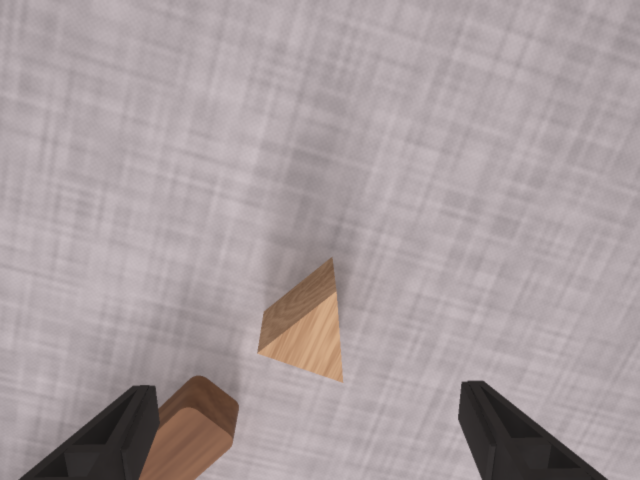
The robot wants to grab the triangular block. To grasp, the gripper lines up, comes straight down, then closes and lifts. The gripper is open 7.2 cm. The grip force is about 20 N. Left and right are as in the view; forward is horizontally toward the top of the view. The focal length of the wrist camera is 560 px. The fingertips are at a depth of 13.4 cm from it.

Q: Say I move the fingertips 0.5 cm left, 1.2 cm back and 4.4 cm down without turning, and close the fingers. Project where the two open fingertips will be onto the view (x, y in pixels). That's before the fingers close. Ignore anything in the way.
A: (180, 350) and (405, 347)

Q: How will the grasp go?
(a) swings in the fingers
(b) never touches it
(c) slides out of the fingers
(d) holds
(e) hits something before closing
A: b

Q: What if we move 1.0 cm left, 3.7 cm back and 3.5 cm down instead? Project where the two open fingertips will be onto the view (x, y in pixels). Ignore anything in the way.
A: (165, 435) and (389, 431)
